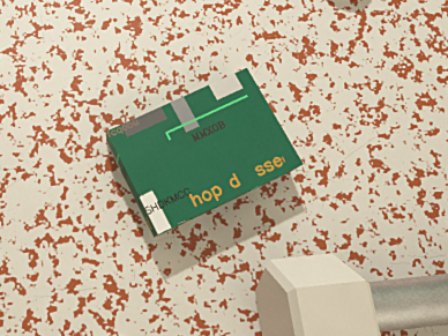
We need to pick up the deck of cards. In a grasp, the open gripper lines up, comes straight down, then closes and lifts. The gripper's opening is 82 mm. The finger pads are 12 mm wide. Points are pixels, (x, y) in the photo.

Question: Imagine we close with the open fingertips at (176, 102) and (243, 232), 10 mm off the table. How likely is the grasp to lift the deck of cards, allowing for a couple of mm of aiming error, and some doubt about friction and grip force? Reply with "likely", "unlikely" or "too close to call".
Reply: too close to call
